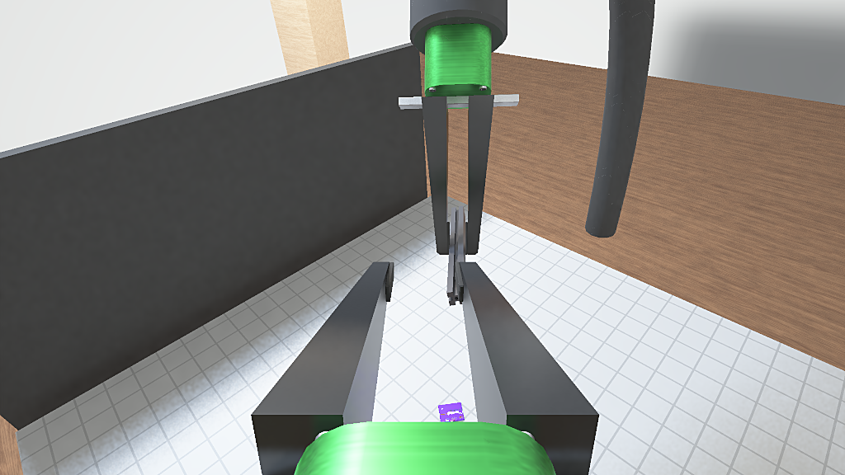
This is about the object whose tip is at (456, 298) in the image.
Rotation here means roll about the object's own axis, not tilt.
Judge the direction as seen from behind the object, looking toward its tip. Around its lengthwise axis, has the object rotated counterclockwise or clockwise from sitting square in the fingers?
Clockwise
